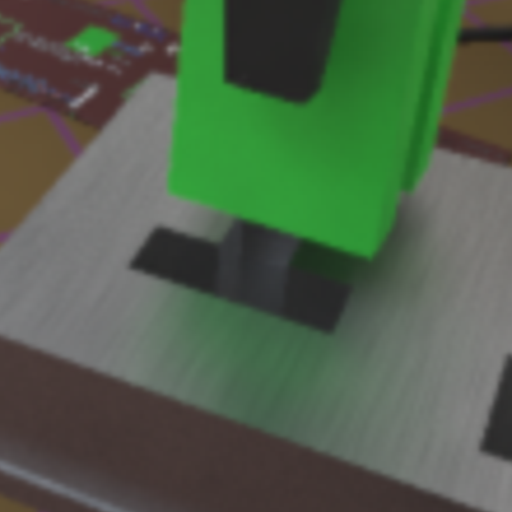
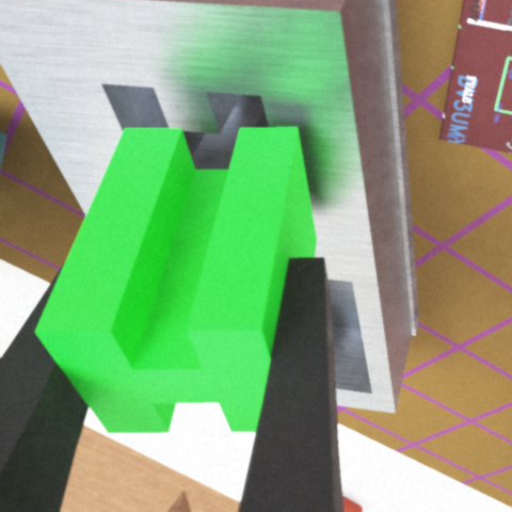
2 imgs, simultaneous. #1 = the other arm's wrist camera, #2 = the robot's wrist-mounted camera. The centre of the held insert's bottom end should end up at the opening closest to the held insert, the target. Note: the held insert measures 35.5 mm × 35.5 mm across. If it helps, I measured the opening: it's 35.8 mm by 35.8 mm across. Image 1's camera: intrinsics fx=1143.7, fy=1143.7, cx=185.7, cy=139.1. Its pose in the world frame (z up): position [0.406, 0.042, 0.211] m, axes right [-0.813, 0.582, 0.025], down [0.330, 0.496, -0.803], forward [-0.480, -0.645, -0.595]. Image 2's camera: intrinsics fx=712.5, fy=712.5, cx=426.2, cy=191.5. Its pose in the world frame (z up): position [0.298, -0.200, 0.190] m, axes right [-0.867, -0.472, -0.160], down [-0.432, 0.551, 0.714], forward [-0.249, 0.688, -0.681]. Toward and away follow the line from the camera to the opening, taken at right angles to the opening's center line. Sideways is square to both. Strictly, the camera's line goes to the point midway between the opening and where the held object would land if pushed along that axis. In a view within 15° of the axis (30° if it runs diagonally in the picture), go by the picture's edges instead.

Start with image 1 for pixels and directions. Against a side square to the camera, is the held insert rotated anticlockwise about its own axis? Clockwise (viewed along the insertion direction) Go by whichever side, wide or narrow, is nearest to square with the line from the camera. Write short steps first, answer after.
Across its leading end, its midline runs from [210, 151] to [402, 208]
Square to the camera, that would run from [202, 162] to [406, 195]
So it's rolled about 16° clockwise
Answer: no
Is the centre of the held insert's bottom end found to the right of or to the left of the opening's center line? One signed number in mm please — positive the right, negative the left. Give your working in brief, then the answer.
Leading end at [303, 179], opening at [265, 233]
Gap along the axis ≈ 7.3 mm
Pushed straight in, it lands at [299, 211]
Its miss has a component of 32.3 px to the right
Scale that way ≈ 5.75 px/mm
Offset = 32.3 / 5.75 = 5.6 mm
Answer: 5.6
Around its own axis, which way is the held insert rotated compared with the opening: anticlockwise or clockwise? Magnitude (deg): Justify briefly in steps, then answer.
Across its leading end, its midline runs from [210, 151] to [402, 208]
Matched to the opening, that would run from [208, 152] to [403, 207]
So it's rolled about 2° clockwise
Answer: 2° clockwise
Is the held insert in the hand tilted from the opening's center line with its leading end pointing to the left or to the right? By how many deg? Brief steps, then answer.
Leading end at [303, 179]
10 mm back along its center line: [311, 127]
If it were straight, that would be at [308, 132]
The difference has a component of 2.7 px to the right
At about 5.97 px/mm, that's 2.7 / 5.97 = 0.5 mm
Its back end leans asin(0.5 / 10) = 3° that way, so its leading end points to the left
Answer: 3° left
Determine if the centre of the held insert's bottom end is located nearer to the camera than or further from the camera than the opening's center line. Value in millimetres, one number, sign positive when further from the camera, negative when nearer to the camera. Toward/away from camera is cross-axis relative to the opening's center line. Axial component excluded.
7.0
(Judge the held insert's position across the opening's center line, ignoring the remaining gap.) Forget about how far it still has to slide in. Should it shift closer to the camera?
Yes
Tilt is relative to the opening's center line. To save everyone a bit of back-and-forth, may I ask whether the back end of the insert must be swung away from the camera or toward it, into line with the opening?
Toward
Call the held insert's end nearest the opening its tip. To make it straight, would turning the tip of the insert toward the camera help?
No
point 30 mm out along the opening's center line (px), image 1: [277, 89]
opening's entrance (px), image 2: [201, 152]
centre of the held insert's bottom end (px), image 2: [228, 188]
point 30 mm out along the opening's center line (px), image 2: [145, 253]
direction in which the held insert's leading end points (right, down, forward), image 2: [-0.01, -0.72, 0.70]
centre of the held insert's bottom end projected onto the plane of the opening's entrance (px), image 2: [239, 166]
